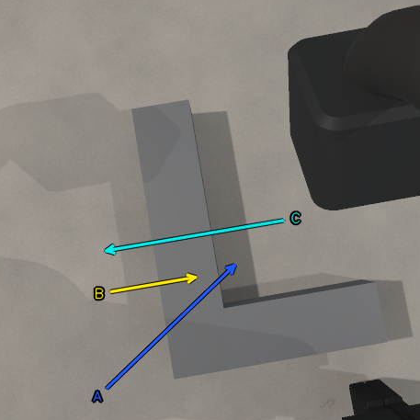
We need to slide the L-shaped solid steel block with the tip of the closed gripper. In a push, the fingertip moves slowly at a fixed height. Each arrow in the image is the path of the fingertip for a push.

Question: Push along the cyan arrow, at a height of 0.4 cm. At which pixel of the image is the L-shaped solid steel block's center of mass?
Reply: [225, 267]

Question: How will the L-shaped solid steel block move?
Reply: It slides, and turns counterclockwise by about 20° (seen from above).
